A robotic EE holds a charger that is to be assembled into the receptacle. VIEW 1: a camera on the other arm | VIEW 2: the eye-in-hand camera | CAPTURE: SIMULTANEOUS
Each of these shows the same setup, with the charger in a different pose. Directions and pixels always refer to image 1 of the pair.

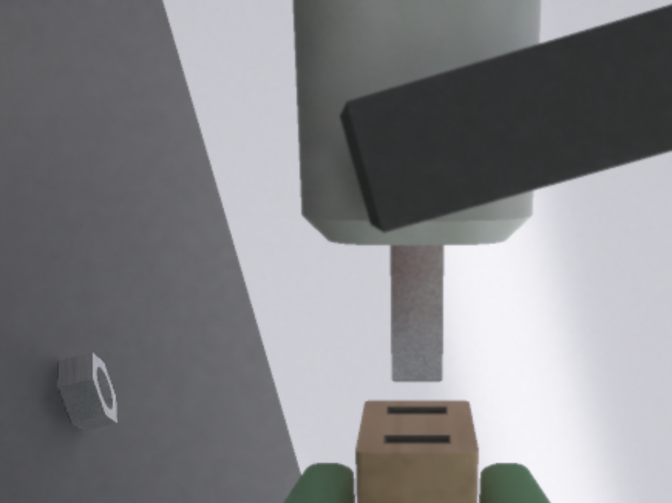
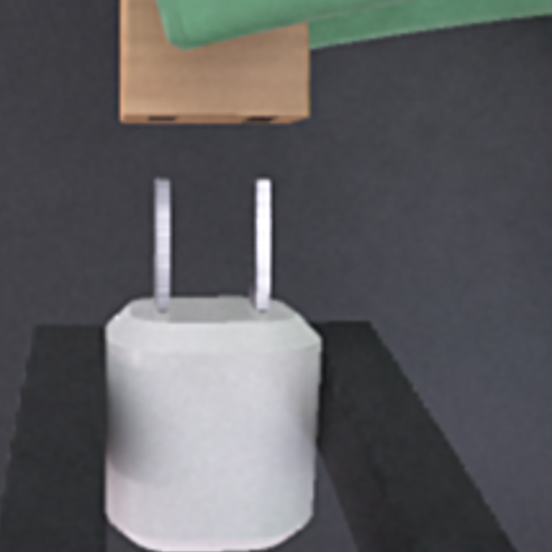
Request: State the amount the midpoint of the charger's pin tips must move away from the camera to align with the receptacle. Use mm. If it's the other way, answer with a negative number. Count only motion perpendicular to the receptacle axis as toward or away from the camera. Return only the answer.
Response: 0.0
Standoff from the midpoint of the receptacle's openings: 7.6 mm

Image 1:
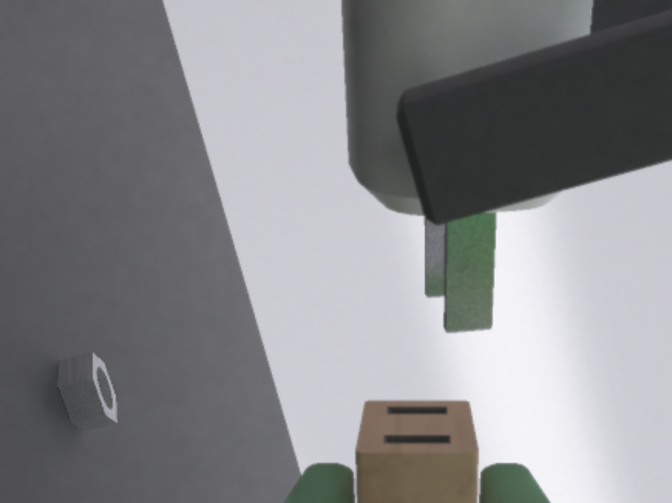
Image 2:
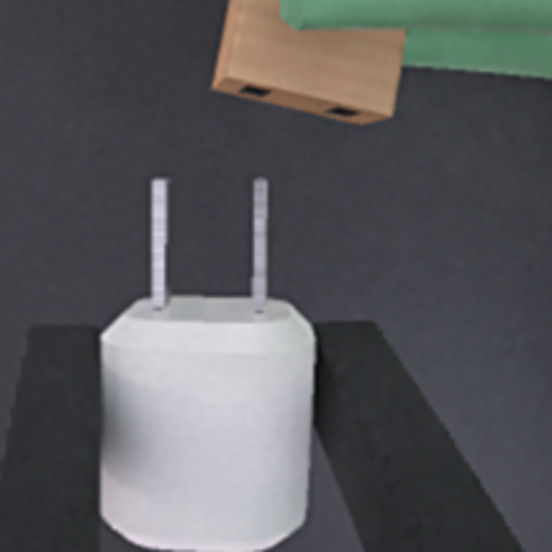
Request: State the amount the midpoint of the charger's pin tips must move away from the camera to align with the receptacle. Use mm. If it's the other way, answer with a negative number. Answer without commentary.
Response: -10.6
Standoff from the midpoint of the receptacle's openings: 13.0 mm

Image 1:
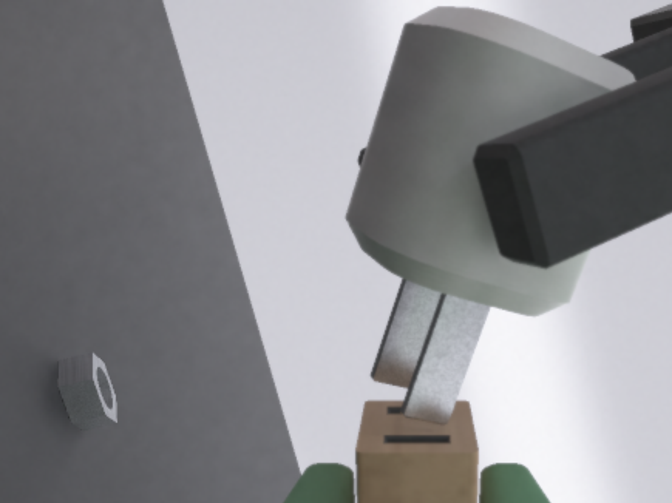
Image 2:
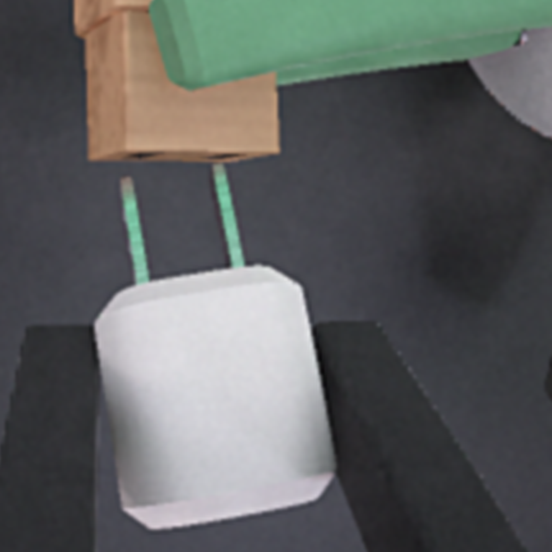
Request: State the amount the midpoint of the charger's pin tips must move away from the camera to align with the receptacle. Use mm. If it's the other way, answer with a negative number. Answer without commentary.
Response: -1.4
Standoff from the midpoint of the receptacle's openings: 2.8 mm

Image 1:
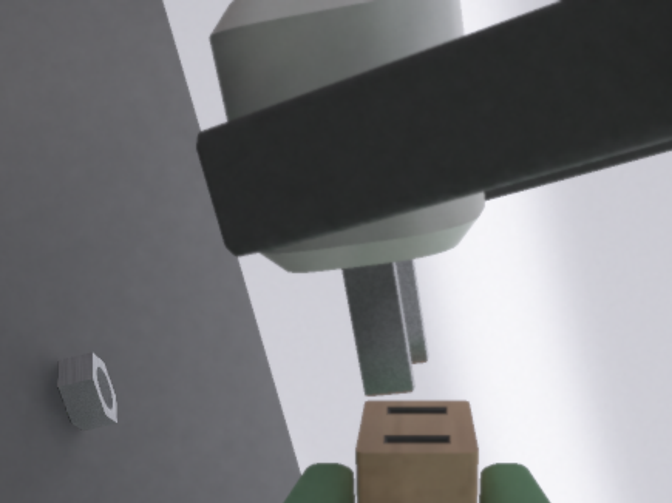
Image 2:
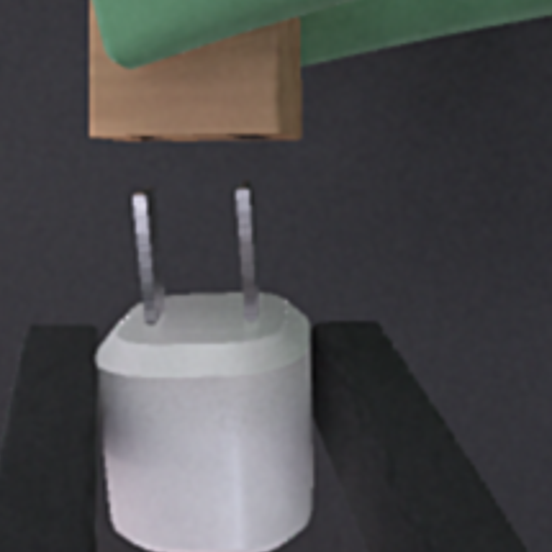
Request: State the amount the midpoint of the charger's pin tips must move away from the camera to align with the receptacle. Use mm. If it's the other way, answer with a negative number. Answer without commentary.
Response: -1.4
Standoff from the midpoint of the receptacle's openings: 5.9 mm

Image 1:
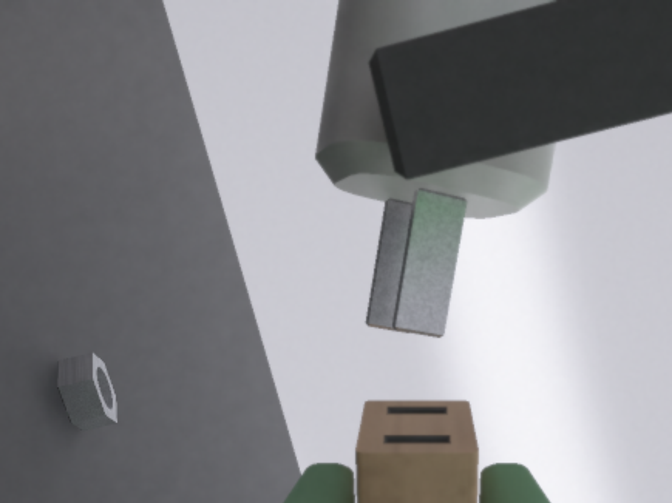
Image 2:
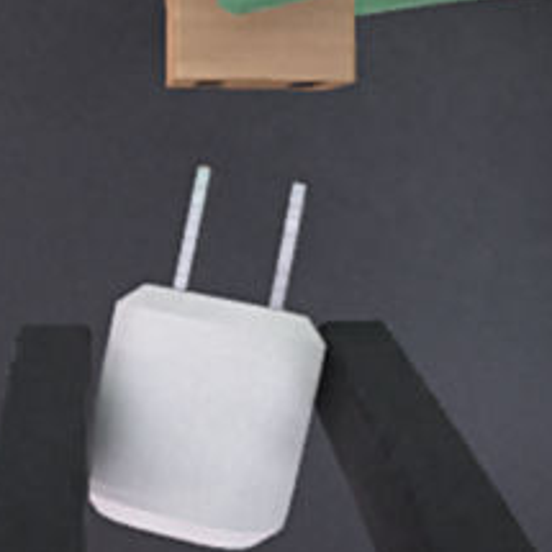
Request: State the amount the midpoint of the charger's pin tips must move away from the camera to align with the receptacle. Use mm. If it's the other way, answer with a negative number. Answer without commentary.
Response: 0.0
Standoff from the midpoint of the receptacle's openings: 12.4 mm

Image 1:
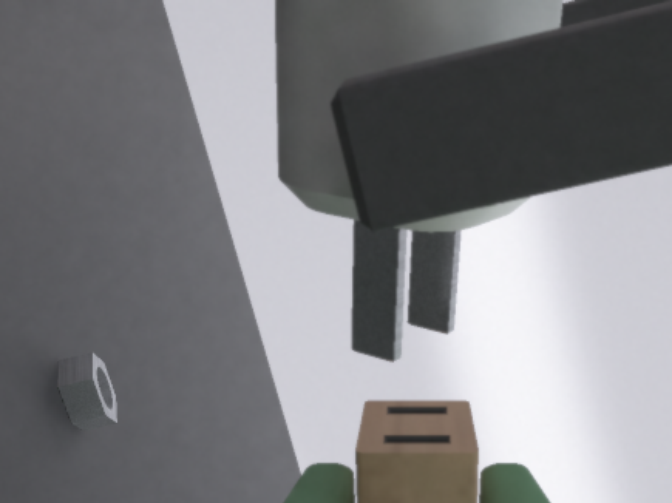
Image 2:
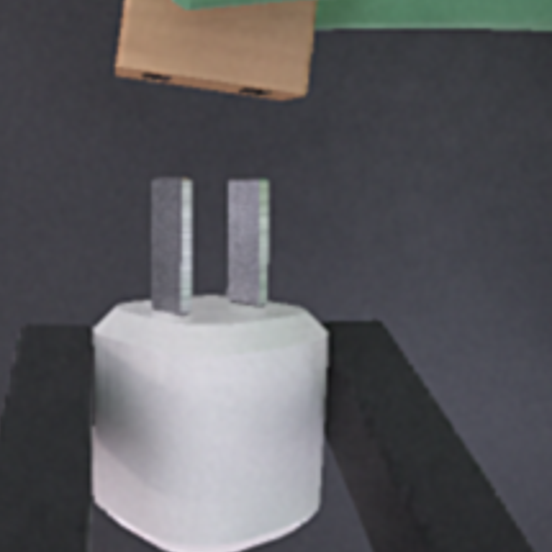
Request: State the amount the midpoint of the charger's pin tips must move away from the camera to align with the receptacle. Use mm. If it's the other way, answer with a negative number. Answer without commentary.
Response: 2.5
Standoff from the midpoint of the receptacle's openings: 11.7 mm
